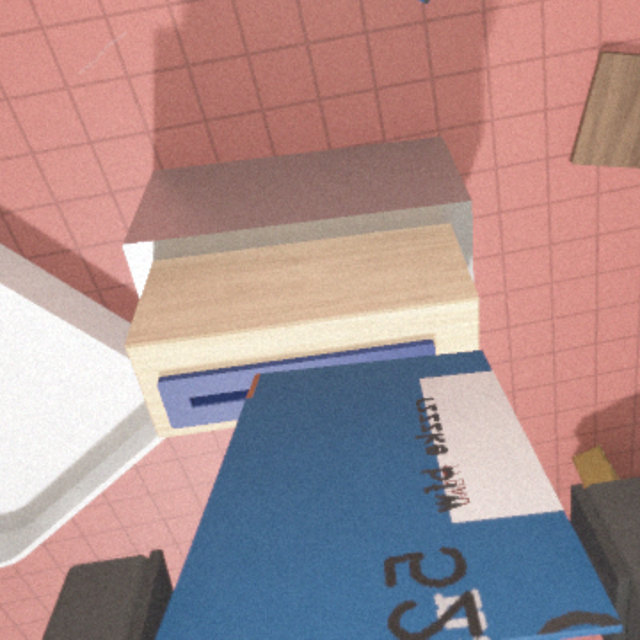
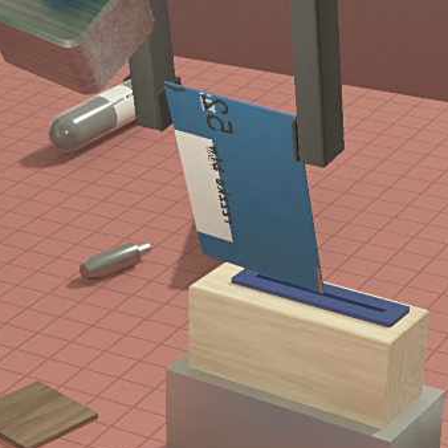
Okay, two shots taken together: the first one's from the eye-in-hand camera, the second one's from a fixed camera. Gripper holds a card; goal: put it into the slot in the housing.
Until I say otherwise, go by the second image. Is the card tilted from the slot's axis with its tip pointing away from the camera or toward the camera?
Away
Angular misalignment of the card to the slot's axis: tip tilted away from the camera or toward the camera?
Away
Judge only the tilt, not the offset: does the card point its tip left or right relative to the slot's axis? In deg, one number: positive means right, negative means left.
8
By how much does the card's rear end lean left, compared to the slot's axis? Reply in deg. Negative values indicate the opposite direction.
8
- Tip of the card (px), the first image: (369, 363)
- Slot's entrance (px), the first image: (301, 387)
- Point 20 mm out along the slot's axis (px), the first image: (302, 449)
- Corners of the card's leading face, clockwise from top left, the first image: (261, 372), (476, 350), (476, 353), (261, 376)
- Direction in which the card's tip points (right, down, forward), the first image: [-0.05, -0.16, 0.99]
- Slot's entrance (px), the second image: (318, 292)
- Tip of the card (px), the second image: (262, 273)
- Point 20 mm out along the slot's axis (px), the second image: (321, 244)
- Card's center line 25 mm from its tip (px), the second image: (253, 226)
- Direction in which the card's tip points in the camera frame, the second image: [0.21, 0.66, 0.72]
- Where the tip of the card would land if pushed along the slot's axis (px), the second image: (261, 293)
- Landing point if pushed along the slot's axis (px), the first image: (366, 339)
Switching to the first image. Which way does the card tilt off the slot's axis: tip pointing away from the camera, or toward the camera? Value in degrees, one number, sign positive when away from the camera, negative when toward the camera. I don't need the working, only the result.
21
